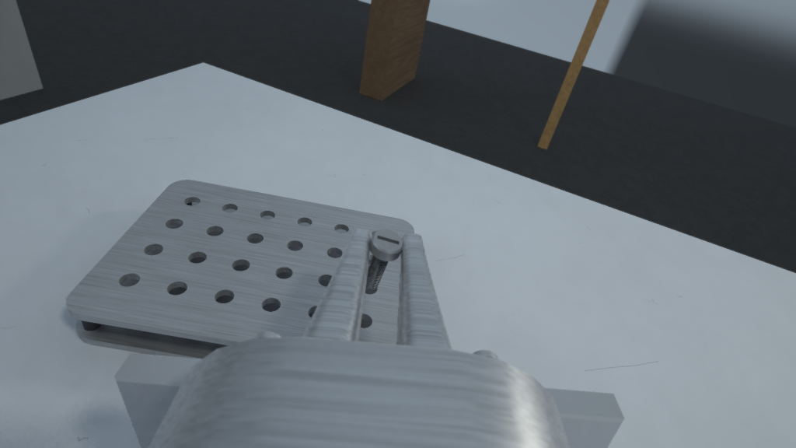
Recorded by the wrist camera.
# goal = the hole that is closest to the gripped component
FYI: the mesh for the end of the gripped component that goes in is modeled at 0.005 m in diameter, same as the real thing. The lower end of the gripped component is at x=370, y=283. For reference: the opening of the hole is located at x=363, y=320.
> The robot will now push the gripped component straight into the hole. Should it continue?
Not yet. Tilt the gripped component's tail end 7.1° to the left and 6.2° further from the camera, pivoting on its leading end. Then slide it straight in.
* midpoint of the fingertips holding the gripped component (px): x=386, y=242
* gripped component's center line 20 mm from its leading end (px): x=387, y=241
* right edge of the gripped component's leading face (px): x=378, y=285
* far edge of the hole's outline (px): x=364, y=314
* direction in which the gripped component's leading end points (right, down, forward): [-0.28, 0.69, 0.67]
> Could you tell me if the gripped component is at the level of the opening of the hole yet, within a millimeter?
no
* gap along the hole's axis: 18 mm
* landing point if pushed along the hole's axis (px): x=363, y=321
